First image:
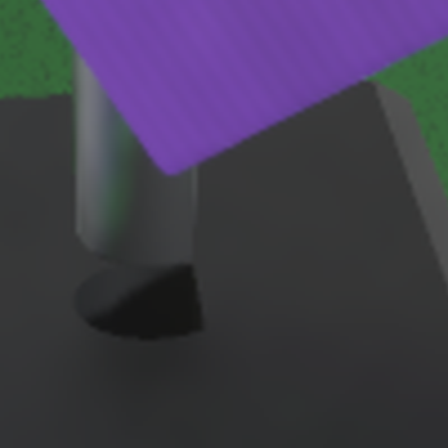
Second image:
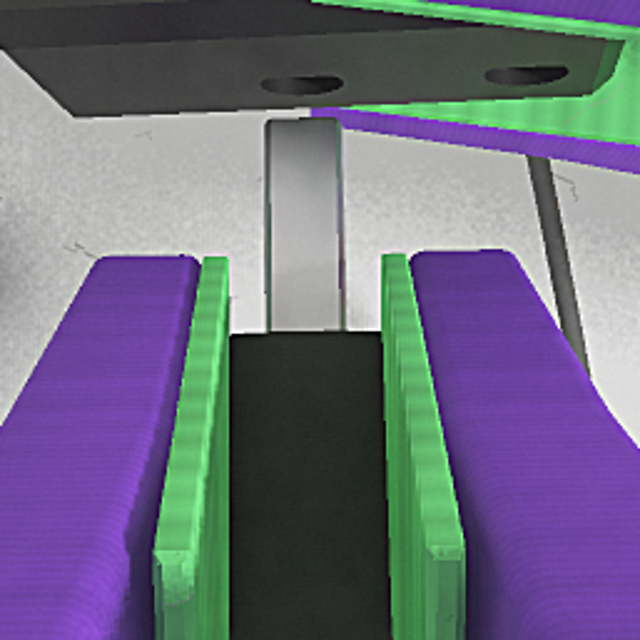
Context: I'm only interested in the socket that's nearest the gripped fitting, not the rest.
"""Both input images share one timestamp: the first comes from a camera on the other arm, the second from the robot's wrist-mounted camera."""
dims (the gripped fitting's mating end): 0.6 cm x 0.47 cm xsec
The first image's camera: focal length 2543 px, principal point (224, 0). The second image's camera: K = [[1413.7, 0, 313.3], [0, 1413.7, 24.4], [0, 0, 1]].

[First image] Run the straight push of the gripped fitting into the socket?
Not yet. Roll the gripped fitting 6.1° counterclockwise, as seen from its rear end. Then slide it straight in.
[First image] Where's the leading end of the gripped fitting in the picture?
(151, 232)
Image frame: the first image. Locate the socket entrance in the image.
(152, 298)
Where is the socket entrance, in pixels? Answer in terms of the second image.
(302, 84)
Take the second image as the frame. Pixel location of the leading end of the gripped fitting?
(302, 122)
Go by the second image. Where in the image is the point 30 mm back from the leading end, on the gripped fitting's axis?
(309, 544)
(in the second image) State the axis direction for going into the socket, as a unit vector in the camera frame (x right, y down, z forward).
[-0.02, -0.95, 0.31]
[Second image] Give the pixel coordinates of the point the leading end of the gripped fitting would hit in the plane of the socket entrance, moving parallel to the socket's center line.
(302, 84)
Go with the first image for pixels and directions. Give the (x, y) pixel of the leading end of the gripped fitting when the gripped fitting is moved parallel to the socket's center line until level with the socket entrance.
(152, 299)
